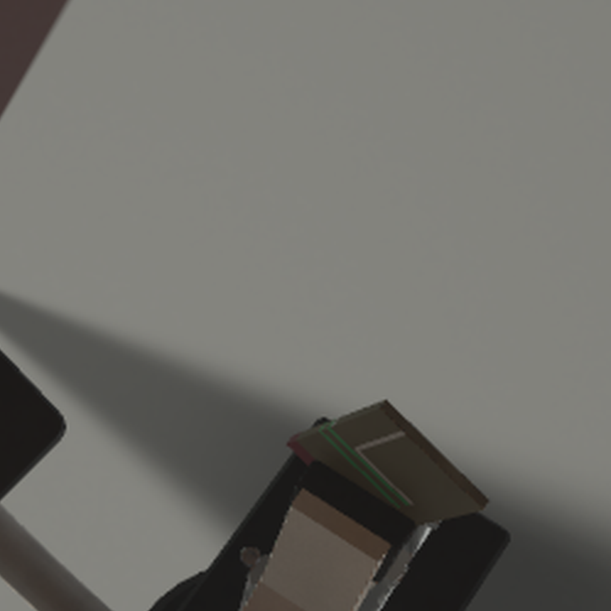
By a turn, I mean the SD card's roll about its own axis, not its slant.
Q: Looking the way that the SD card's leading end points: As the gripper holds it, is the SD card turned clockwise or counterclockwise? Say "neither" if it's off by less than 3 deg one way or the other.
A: neither
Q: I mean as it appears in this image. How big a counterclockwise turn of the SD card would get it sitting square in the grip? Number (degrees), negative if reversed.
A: +1
